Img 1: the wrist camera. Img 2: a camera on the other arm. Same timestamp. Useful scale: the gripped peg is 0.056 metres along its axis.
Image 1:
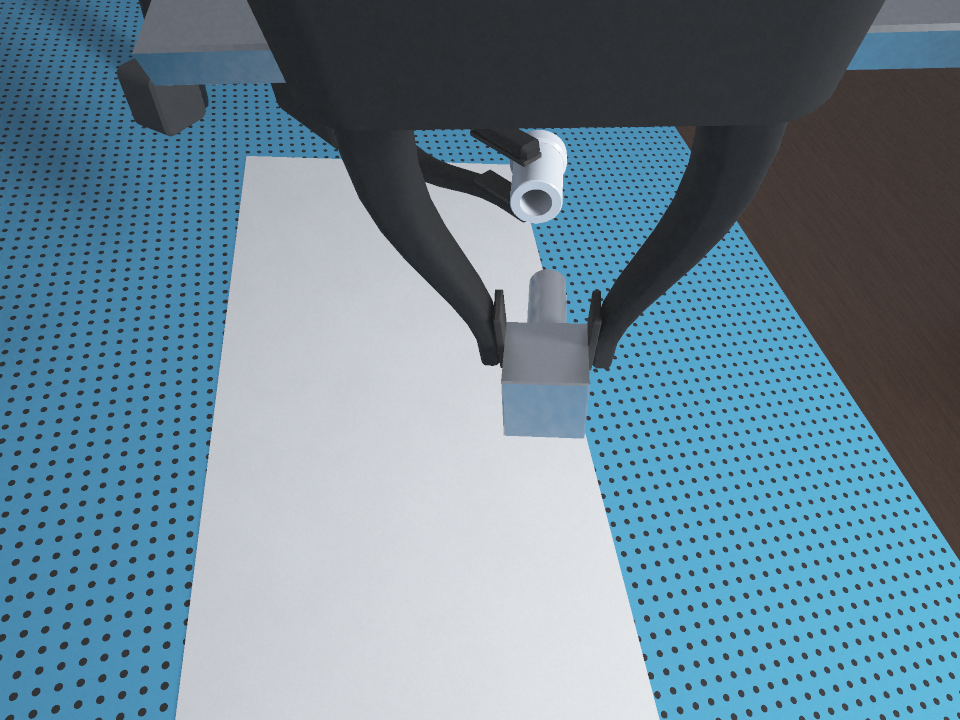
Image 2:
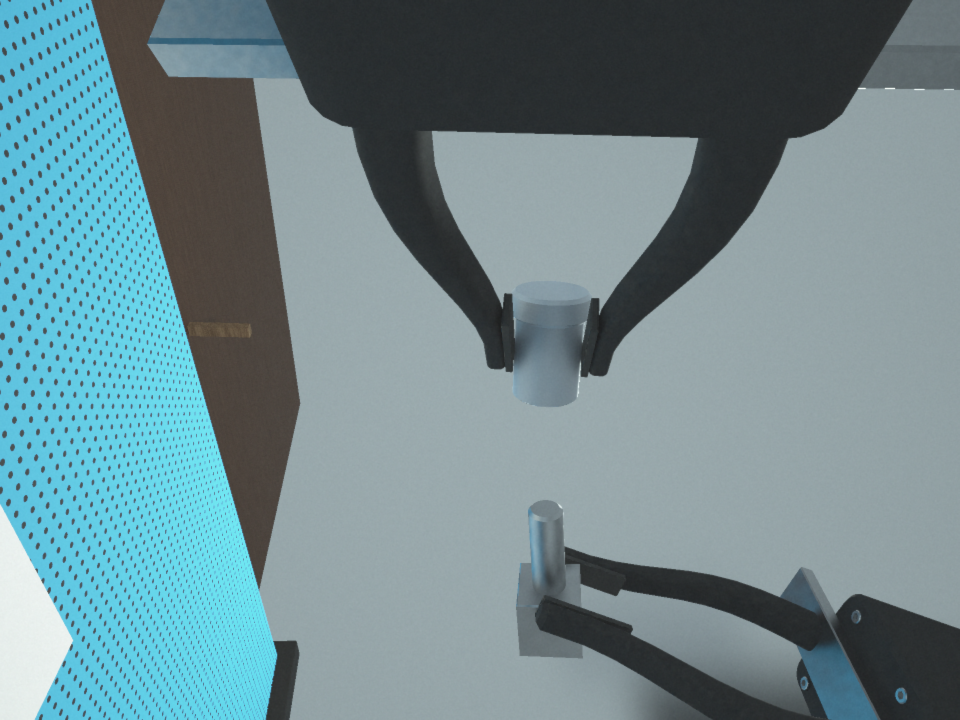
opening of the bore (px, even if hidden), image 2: x=545, y=393
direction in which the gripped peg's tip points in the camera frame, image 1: [0.09, -0.71, 0.70]
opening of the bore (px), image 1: x=535, y=202
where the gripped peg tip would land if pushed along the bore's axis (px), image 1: x=550, y=197
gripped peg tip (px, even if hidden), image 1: x=547, y=281
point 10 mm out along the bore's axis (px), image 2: x=543, y=422
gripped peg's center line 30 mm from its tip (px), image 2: x=548, y=578
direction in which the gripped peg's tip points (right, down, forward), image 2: [-0.08, -0.93, -0.37]

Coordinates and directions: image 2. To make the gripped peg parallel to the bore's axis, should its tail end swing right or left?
left

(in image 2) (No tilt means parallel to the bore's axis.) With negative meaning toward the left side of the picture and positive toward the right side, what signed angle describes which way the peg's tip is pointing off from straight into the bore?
-5.8°
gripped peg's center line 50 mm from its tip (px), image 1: x=544, y=395

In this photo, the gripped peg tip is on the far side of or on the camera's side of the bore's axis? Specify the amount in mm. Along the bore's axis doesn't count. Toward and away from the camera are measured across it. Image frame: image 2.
far side, 5.4 mm

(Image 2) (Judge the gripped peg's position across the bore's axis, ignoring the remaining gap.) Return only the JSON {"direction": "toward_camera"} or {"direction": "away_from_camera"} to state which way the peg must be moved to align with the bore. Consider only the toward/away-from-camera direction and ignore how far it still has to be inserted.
{"direction": "toward_camera"}

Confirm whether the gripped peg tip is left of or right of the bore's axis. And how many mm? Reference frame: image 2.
right, 2.6 mm
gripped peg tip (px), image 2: x=545, y=508
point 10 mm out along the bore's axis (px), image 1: x=535, y=219
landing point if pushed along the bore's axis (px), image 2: x=553, y=386
